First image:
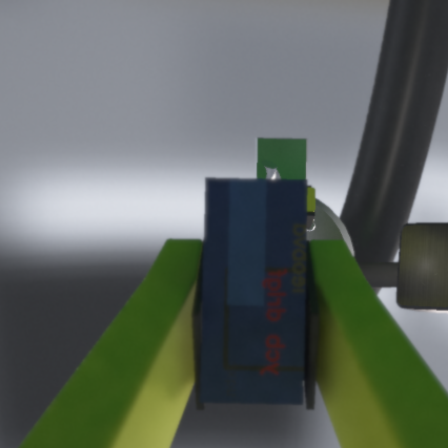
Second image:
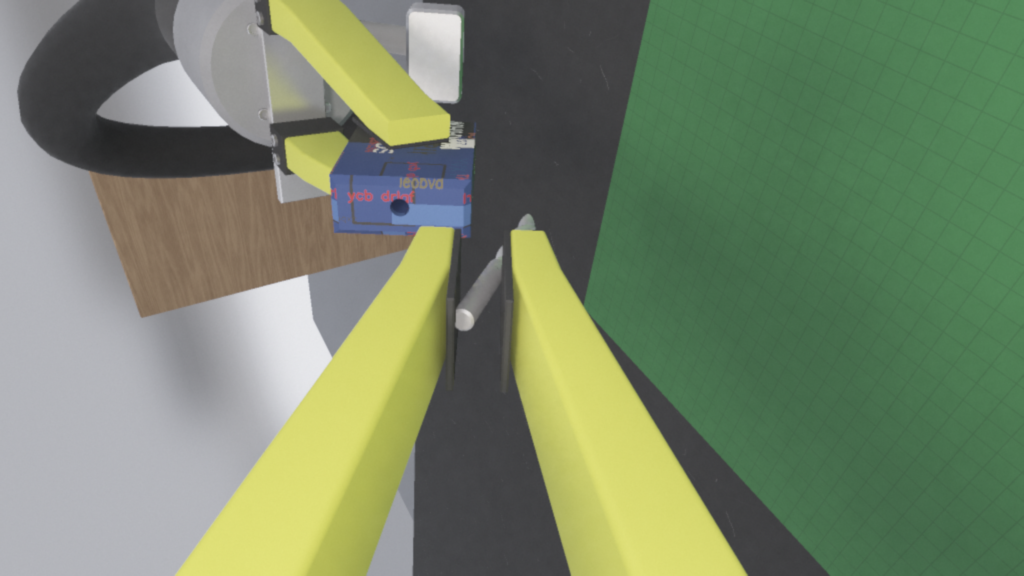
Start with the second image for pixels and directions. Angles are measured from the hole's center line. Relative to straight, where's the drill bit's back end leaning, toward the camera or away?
It's leaning toward the camera.

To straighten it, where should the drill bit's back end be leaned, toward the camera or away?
It should be leaned away from the camera.

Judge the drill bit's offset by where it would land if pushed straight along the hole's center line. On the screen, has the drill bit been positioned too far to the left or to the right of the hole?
It has been positioned too far to the right.

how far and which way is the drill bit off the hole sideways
33.2 mm right

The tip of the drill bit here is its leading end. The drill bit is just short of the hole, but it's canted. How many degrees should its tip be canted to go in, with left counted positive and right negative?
+15°

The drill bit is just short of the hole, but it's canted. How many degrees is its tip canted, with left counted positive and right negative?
-15°

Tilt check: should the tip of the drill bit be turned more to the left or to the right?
left
